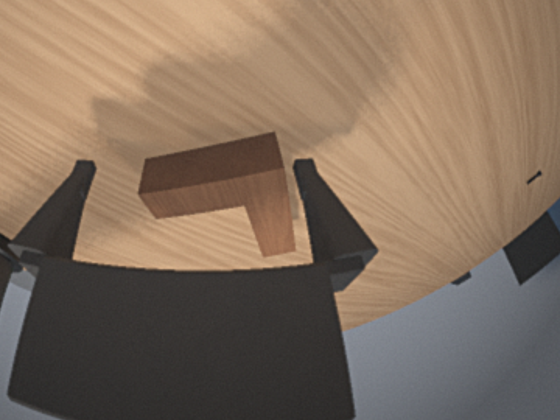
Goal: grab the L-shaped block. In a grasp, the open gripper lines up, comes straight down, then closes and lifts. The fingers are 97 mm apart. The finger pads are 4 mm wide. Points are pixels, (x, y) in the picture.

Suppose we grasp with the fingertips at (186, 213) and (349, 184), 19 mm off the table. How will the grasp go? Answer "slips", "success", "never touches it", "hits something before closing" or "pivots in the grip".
success
